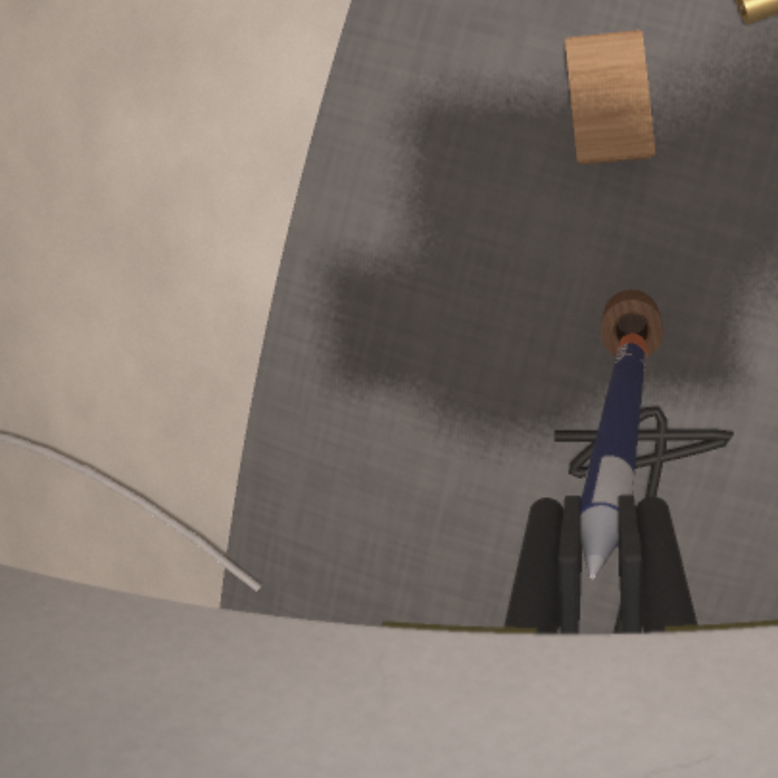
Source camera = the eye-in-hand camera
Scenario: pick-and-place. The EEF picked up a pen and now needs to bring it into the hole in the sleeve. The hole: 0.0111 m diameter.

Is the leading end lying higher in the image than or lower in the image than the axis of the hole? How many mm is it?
lower, 1.1 mm

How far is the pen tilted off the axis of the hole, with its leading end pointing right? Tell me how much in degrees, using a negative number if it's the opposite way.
3

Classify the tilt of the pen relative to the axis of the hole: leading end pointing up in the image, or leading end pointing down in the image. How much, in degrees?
up, 2°

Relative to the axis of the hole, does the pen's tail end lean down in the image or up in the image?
down

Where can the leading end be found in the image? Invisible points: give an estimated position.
(632, 346)

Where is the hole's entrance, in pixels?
(631, 330)

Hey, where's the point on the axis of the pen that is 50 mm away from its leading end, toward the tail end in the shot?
(625, 388)

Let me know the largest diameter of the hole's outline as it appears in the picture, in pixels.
33 px

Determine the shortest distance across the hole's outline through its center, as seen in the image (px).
32 px

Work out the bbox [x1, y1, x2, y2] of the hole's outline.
[615, 314, 648, 346]

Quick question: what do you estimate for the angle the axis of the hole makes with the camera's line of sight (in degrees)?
10°

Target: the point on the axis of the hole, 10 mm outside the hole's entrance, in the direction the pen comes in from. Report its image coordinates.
(632, 336)

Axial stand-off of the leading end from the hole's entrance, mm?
Can't tell exactly from nearly end-on: about 13 to 41 mm. A look from the side would help.

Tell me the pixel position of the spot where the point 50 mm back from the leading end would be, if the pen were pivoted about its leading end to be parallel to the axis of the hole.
(634, 383)

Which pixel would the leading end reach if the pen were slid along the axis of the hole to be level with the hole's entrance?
(632, 334)
